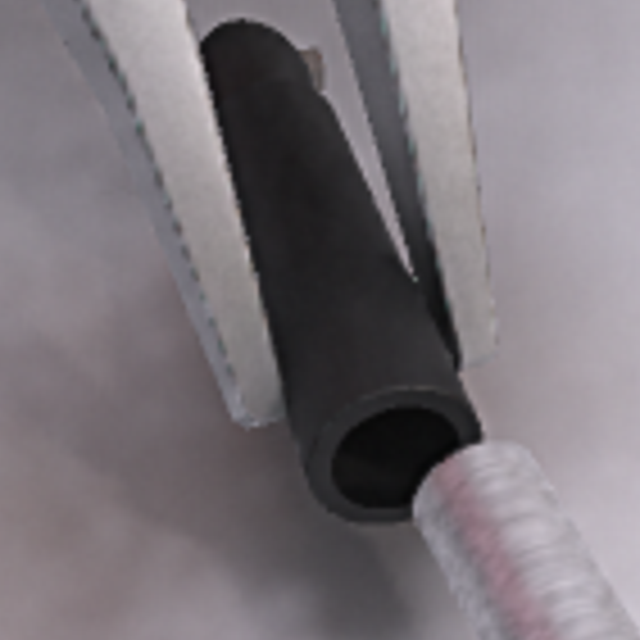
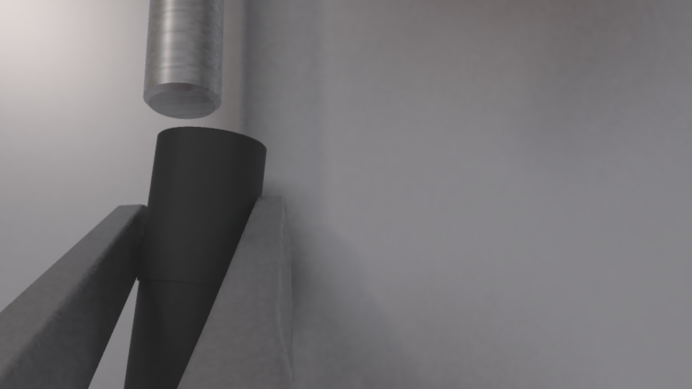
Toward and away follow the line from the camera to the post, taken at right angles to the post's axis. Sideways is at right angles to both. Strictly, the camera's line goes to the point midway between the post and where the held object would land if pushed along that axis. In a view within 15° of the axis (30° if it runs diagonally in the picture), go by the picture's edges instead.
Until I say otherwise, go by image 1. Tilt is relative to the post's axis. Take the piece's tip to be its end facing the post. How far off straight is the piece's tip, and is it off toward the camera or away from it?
8°, toward the camera
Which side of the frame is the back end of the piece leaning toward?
Right
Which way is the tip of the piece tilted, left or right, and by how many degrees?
Left, 4 degrees
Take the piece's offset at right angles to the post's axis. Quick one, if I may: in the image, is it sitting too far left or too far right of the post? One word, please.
left
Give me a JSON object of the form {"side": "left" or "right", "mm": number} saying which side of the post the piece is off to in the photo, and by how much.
{"side": "left", "mm": 5.3}
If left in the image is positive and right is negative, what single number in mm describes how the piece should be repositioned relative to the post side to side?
-5.3 mm
